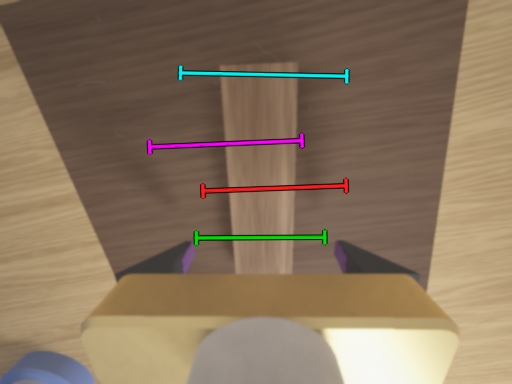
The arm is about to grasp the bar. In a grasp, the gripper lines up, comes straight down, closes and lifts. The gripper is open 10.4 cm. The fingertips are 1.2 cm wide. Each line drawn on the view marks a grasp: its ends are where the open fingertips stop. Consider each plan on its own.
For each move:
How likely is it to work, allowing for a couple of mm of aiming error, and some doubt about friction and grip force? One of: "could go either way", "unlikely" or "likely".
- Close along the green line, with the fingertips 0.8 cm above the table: likely
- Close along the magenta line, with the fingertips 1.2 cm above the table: likely
